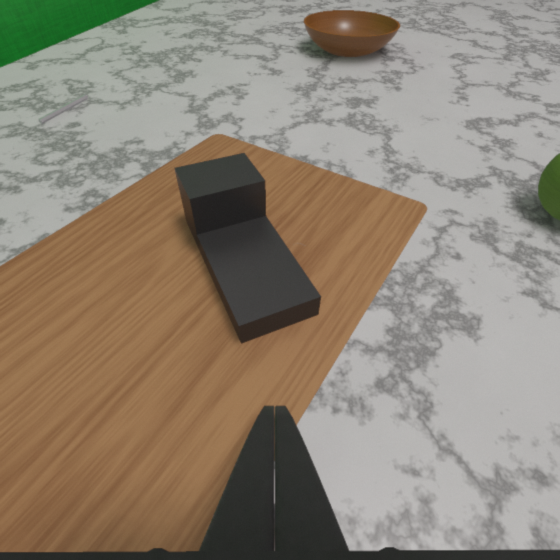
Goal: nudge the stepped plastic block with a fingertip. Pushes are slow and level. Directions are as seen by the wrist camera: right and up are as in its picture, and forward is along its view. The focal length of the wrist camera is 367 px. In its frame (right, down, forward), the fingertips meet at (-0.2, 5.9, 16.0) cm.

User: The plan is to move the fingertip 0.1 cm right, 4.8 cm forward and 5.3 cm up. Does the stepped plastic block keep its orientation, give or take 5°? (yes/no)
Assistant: no

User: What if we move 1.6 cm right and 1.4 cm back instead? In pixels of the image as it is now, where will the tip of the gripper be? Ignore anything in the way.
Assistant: (315, 427)

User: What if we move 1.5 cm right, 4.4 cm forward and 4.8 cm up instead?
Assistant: (303, 298)

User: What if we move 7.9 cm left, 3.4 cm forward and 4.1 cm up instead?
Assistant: (125, 312)

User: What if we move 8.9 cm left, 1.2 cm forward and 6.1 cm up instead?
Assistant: (84, 274)

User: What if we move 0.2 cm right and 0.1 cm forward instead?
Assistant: (279, 413)
